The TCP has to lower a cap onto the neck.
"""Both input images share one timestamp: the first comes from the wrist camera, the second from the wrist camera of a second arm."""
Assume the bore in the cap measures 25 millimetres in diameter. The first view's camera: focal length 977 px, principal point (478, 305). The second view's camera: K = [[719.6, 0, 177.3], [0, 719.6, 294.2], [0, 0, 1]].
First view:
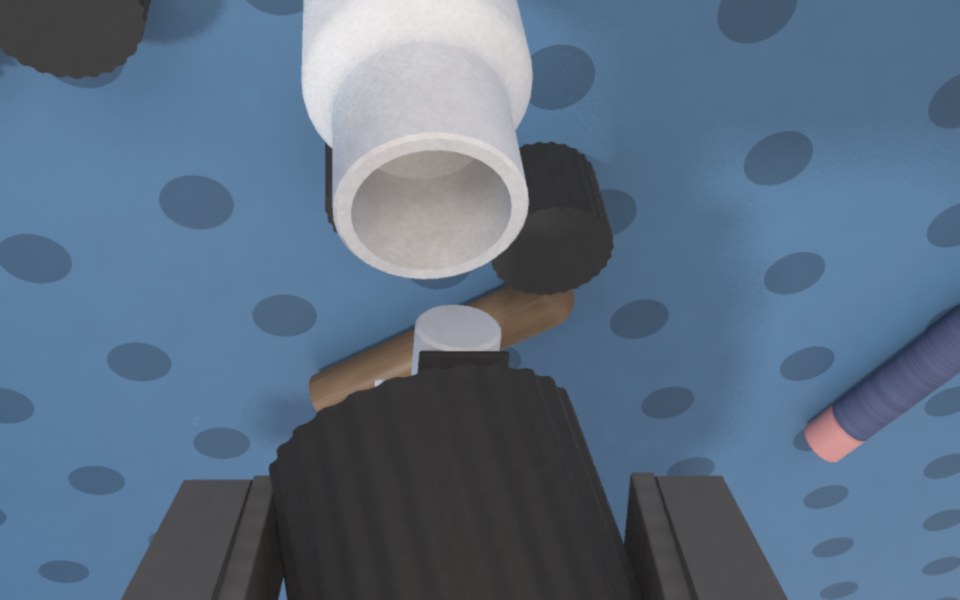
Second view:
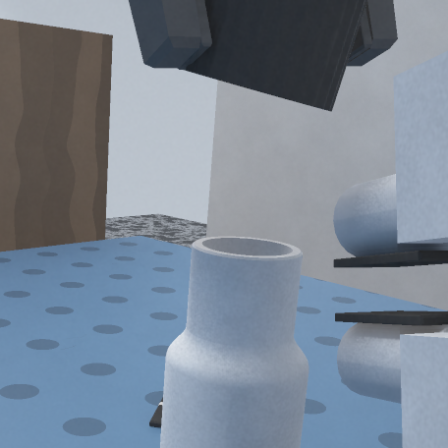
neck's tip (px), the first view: (431, 213)
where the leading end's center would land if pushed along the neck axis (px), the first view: (407, 231)
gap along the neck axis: 31.4 mm
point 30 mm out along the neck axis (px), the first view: (453, 421)
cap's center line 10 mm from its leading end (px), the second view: (270, 37)
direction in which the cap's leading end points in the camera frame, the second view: [-0.26, 0.92, 0.28]

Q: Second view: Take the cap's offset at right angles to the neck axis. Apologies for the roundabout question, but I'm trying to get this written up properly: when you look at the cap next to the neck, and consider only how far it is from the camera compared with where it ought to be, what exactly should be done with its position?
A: Move it farther from the camera
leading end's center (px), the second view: (255, 90)
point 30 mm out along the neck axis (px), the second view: (260, 98)

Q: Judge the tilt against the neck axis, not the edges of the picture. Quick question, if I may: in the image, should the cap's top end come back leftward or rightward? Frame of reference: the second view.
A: It should come back 12° leftward.

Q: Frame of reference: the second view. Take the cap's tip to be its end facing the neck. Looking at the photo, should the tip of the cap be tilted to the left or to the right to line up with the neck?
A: To the right.
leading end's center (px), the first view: (424, 450)

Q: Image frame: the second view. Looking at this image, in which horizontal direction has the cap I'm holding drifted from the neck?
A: To the left.
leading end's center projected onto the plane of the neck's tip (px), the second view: (241, 249)
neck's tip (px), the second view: (247, 246)

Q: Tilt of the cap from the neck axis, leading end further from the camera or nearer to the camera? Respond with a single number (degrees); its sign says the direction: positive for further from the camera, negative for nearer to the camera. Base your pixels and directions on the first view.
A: -7

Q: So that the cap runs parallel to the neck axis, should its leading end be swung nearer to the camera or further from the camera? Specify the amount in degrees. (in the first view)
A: 7° further
